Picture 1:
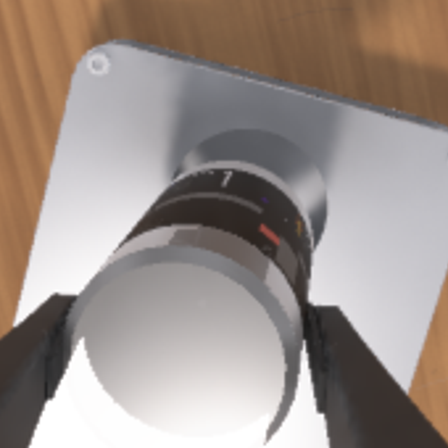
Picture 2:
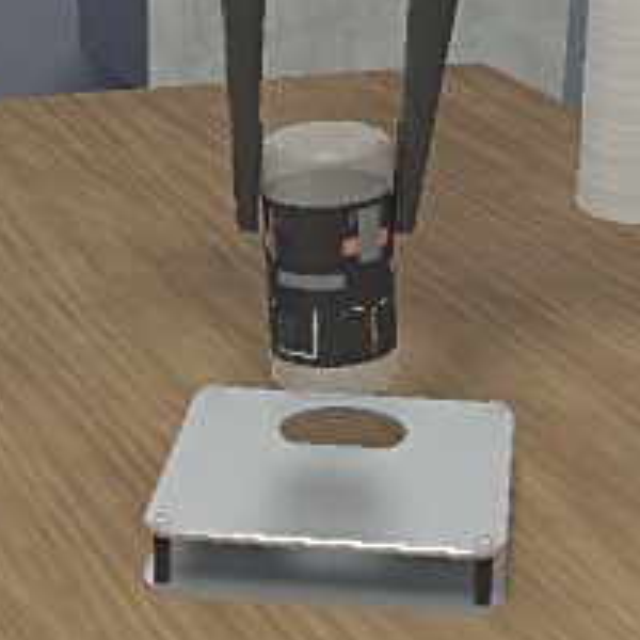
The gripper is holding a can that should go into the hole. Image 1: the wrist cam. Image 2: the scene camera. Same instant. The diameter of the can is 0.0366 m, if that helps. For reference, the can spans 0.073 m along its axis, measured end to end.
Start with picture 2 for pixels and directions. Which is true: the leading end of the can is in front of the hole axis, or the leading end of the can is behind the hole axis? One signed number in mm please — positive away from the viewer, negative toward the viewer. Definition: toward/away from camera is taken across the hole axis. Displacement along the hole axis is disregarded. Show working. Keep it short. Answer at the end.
Picture 2: leading end at (335, 379), hole at (343, 430)
Picture 1: leading end at (230, 240), hole at (247, 208)
Let g be the gap along the axis, d the offset away from picture 2's camera, and s the offset to the right in picture 2
s ≈ -2.7 mm
In picture 2 it looks 14.5 mm out along the axis: 0.93 g + 0.38 d = 14.5
In picture 1 it looks 7.4 mm out along the axis: 0.23 g - 0.97 d + 0.09 s = 7.4
Solving: g = 17.1 mm, d = -3.8 mm
Final answer: -3.8

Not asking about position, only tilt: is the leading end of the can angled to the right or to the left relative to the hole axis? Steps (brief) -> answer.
Leading end at (335, 379)
50 mm back along its center line: (327, 215)
If it were straight, that would be at (340, 214)
The difference has a component of 12.7 px to the left
At about 3.54 px/mm, that's 12.7 / 3.54 = 3.6 mm
Its tail end leans asin(3.6 / 50) = 4° that way, so its leading end points to the right
Final answer: right

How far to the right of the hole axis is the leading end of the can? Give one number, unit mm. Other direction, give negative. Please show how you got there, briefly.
Leading end at (335, 379), hole at (343, 430)
Gap along the axis ≈ 17.2 mm
Pushed straight in, it lands at (333, 434)
Its miss has a component of 9.3 px to the left
Scale that way ≈ 3.4 px/mm
Offset = 9.3 / 3.4 = 2.7 mm
Final answer: -2.7
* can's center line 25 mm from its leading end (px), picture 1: (216, 273)
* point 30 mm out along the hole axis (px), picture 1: (244, 241)
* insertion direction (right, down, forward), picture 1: [0.06, -0.17, 0.98]
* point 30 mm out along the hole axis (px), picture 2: (346, 334)
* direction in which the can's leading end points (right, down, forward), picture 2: [0.06, 0.92, 0.39]
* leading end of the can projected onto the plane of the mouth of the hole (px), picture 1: (232, 221)

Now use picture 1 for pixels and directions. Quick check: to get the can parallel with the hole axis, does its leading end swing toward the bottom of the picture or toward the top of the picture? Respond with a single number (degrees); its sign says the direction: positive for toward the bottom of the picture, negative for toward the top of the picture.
0
